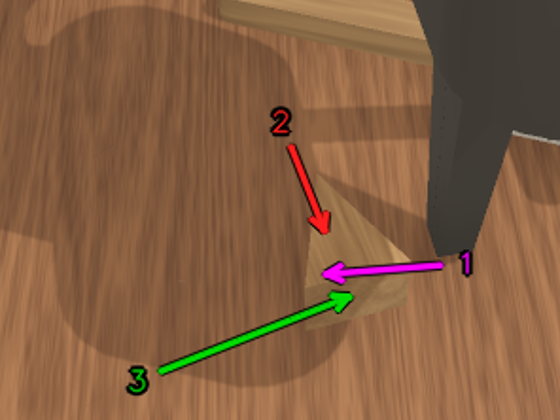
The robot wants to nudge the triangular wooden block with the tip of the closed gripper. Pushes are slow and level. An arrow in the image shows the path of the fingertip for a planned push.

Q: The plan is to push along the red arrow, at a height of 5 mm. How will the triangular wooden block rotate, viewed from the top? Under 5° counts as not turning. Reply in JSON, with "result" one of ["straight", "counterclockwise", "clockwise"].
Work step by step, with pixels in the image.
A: The push goes from [291, 146] to [324, 230].
In the image, it goes mostly down.
The center of mass is at [343, 262]. Projected to the push's height, it's at [342, 274].
The push's line passes through the center of mass.
Pushing down, through the center of mass, slides it with almost no turn.
Answer: {"result": "straight"}
